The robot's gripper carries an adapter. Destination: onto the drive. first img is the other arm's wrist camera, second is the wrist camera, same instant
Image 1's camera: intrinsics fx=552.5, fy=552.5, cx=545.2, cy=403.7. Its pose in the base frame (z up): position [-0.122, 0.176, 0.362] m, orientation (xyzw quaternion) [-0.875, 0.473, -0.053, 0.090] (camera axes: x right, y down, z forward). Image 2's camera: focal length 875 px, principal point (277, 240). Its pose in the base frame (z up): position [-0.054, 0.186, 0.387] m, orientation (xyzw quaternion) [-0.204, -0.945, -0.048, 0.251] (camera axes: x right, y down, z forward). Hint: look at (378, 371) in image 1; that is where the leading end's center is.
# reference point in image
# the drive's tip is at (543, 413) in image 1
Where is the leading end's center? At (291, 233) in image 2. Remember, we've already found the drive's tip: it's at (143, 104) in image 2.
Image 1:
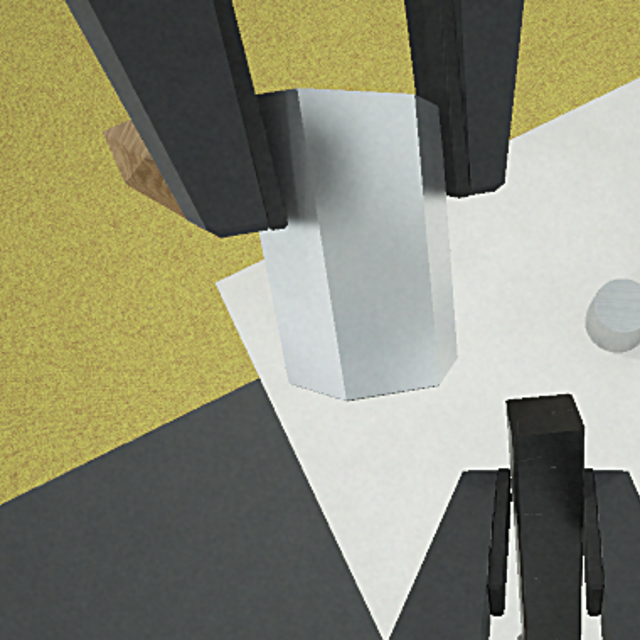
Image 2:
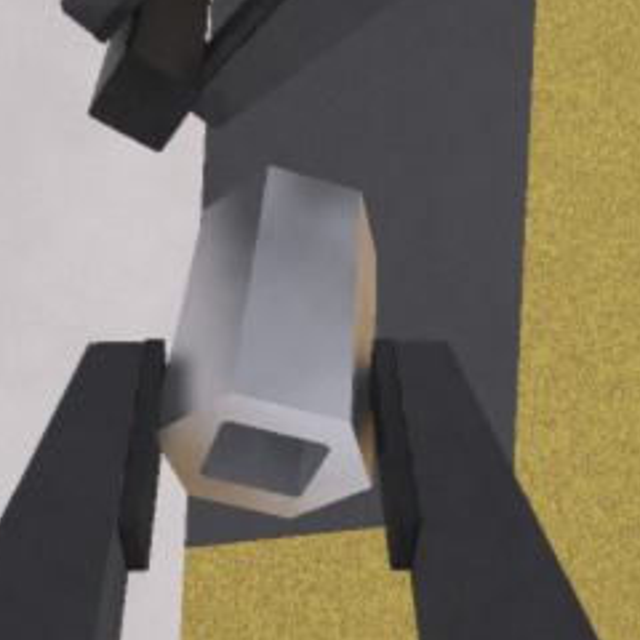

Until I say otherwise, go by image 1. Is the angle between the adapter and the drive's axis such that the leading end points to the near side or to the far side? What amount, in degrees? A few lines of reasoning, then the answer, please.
If it were straight, the adapter would be seen about 64° from end-on
It's seen about 72° from end-on
Its rear end leans 72 - 64 = 8° to the far side, so its leading end points to the near side
Answer: near side, 8 degrees
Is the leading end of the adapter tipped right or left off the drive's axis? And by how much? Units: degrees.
left, 2 degrees
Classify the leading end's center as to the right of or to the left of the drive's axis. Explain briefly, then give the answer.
Leading end at (378, 371), drive at (543, 413)
Gap along the axis ≈ 10.7 mm
Pushed straight on, it lands at (389, 425)
Its miss has a component of 154.4 px left
Scale that way ≈ 5.72 px/mm
Offset = 154.4 / 5.72 = 27.0 mm
Answer: left
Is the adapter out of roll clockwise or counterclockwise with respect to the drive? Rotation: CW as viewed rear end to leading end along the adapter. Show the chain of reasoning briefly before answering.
Across its leading end, its midline runs from (295, 384) to (453, 360)
Matched to the drive, that would run from (297, 376) to (457, 367)
So it's rolled about 18° counterclockwise
Answer: counterclockwise
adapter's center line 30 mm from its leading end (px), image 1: (353, 174)
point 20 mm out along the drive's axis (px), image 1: (540, 307)
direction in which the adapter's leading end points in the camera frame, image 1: [0.01, 0.93, 0.38]
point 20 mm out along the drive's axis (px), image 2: (127, 181)
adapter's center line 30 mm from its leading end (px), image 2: (271, 397)
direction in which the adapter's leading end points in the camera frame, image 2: [0.10, -0.70, 0.71]
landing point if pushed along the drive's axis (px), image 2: (289, 192)
